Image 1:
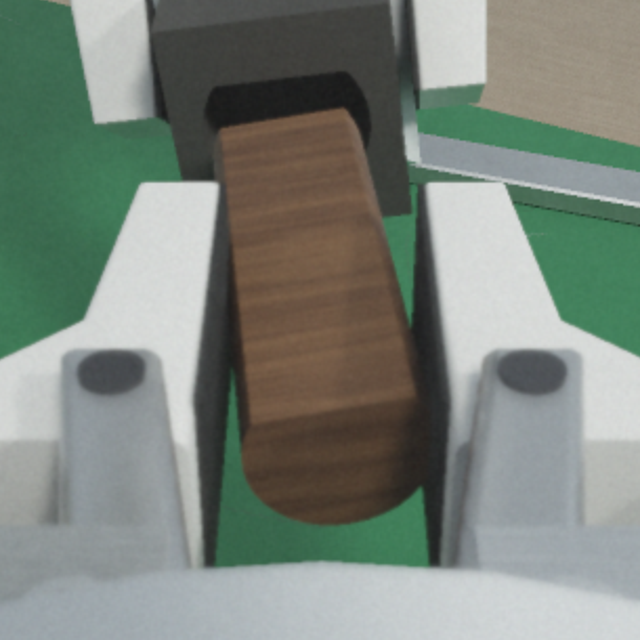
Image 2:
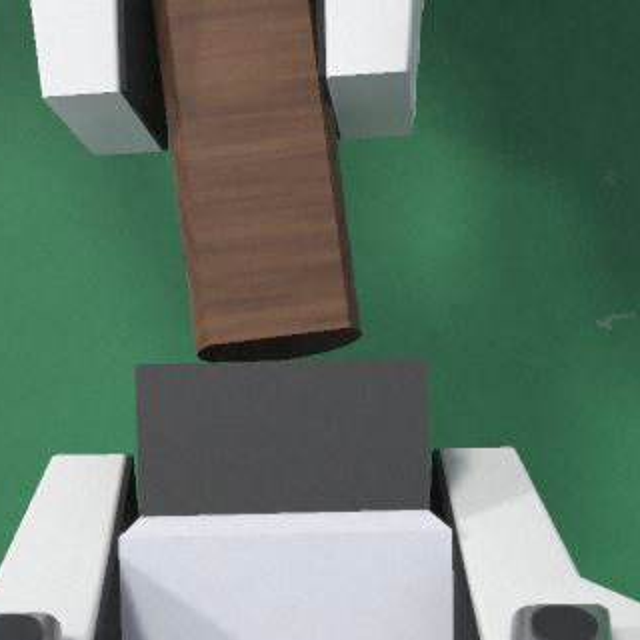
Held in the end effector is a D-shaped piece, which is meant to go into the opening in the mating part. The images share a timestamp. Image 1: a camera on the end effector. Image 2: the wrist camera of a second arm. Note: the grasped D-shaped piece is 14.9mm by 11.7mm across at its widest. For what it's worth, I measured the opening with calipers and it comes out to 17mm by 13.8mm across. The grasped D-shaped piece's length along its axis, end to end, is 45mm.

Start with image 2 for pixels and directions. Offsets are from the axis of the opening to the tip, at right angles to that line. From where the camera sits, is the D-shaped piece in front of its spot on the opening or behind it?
behind
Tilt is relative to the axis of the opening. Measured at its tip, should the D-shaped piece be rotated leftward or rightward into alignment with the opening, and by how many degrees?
Leftward, 6°
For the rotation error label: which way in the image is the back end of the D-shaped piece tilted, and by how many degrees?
Left, 6°
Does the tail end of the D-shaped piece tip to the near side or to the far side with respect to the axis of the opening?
far side
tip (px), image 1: (288, 156)
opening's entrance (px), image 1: (287, 127)
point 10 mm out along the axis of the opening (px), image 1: (284, 174)
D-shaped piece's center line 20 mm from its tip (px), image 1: (307, 267)
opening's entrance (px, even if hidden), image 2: (279, 379)
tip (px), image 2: (279, 345)
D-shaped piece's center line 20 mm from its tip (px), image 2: (251, 124)
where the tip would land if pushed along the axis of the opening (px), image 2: (280, 381)
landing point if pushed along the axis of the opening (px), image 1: (288, 141)
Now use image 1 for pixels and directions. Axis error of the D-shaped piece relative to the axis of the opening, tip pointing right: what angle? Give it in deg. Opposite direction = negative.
-6
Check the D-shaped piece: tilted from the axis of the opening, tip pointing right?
no
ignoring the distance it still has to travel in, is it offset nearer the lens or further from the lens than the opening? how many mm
further from the lens, 1.6 mm
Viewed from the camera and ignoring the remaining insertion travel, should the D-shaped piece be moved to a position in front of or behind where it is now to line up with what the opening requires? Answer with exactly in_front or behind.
in_front
